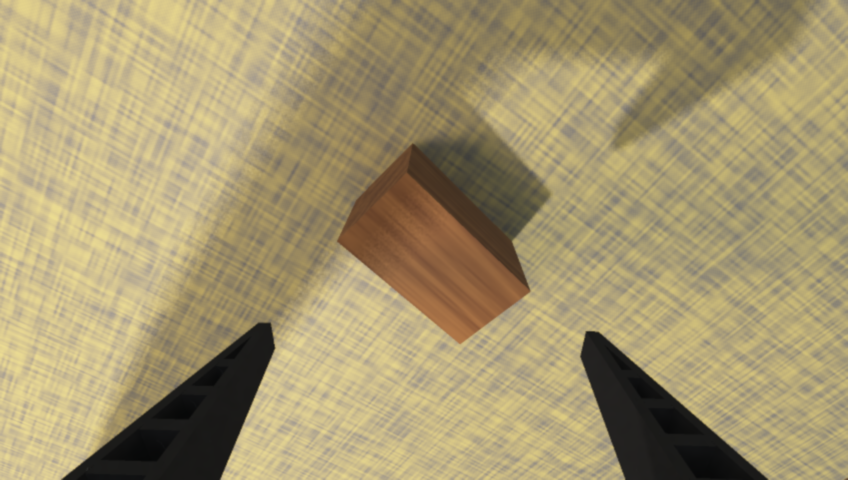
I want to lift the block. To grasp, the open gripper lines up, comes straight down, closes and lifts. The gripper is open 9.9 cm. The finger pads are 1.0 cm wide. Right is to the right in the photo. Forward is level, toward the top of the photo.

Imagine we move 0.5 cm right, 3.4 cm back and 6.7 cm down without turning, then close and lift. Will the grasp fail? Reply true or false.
true

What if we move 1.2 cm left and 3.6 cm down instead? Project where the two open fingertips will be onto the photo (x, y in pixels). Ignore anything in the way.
(274, 276) and (523, 283)

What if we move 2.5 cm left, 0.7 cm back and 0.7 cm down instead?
(210, 337) and (499, 345)

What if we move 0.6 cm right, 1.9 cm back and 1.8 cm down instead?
(312, 346) and (574, 353)

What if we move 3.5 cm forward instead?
(254, 237) and (603, 245)

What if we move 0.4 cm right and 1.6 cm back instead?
(291, 374) and (585, 382)

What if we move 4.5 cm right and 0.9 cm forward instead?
(412, 314) and (735, 322)
